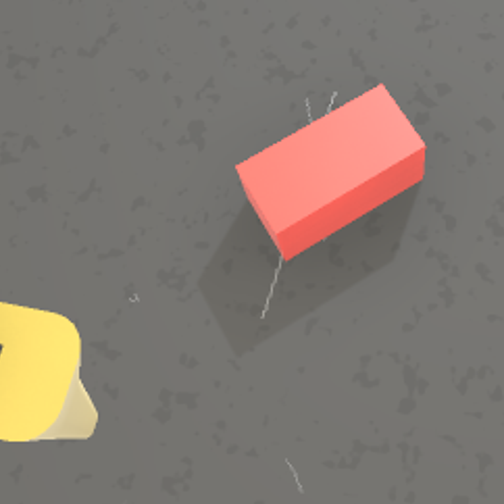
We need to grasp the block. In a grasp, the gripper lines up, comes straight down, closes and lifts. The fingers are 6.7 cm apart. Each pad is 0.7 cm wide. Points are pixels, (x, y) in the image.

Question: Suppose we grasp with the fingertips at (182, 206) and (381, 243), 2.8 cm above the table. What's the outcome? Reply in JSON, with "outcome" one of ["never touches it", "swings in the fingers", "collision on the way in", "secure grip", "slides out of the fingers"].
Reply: {"outcome": "slides out of the fingers"}
